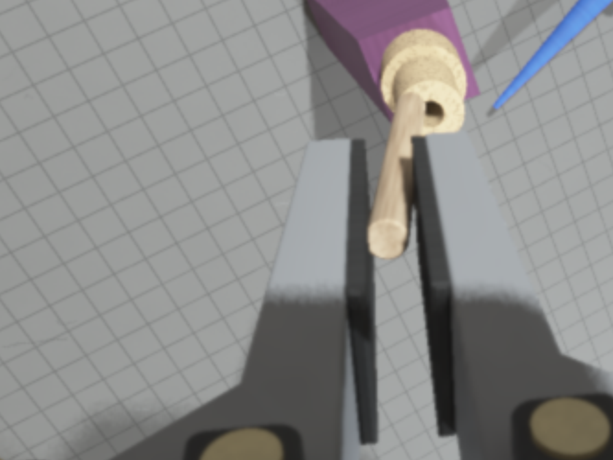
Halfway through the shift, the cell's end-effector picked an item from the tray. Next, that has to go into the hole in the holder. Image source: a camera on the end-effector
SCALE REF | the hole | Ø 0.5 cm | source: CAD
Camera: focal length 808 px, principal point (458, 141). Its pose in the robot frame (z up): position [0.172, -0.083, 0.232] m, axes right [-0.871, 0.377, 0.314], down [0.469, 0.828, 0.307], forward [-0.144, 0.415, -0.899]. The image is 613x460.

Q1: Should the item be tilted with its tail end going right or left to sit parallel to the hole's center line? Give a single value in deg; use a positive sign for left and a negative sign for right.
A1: -5
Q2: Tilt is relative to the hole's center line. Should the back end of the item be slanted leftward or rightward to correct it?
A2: It should be slanted rightward.
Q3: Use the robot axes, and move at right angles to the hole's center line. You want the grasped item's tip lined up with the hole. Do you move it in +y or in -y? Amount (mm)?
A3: +y, 3 mm
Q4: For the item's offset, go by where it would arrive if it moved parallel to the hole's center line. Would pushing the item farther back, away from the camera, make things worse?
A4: No
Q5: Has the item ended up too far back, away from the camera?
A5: No
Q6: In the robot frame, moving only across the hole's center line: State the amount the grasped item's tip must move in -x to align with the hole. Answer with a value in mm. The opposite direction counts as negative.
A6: +2
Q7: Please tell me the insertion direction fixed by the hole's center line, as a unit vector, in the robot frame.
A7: [-0.22, 0.01, -0.97]
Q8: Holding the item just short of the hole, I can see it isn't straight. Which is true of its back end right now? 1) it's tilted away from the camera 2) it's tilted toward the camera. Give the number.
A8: 2
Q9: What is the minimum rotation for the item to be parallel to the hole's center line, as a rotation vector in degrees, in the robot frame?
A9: [-6, -4, 1]
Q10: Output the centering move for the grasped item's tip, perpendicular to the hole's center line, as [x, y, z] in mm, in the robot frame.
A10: [-2.1, 3.4, 0.5]
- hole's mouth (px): (430, 114)
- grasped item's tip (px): (410, 105)
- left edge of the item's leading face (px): (396, 107)
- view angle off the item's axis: 17 deg
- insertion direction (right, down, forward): [-0.11, -0.39, 0.91]
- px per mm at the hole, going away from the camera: 5.5
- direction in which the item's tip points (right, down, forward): [-0.01, -0.33, 0.94]
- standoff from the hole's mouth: 2 mm
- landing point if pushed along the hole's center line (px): (410, 102)
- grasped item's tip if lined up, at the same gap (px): (430, 117)
